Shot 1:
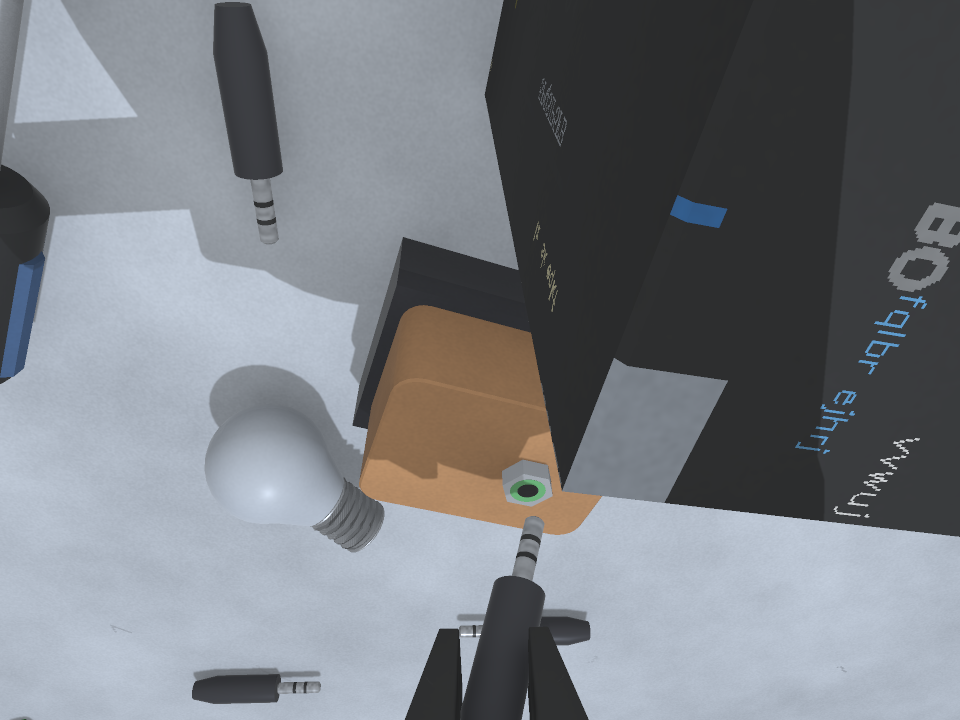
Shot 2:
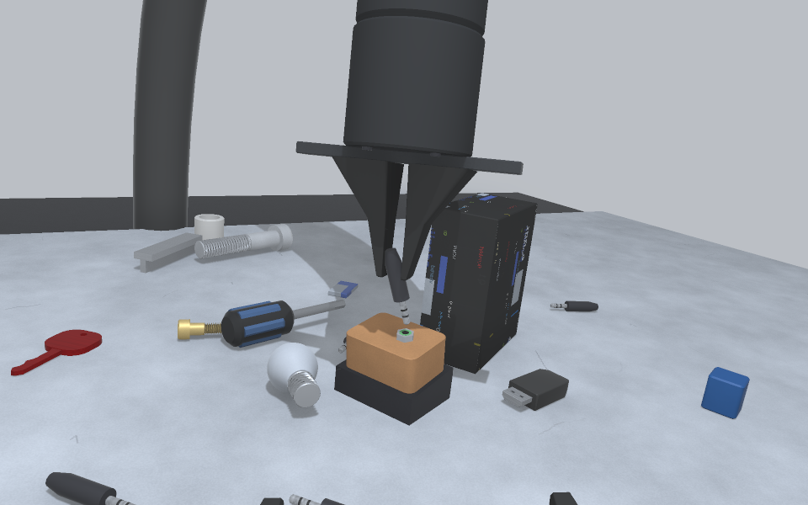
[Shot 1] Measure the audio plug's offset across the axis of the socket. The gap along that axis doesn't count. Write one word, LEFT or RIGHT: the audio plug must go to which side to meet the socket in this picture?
LEFT
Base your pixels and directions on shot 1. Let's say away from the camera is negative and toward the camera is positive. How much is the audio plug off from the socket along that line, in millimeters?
-1 mm
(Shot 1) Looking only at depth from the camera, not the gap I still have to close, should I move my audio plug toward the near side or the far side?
Toward the near side.
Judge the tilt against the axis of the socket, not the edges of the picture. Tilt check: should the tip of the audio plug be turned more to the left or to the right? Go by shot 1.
left
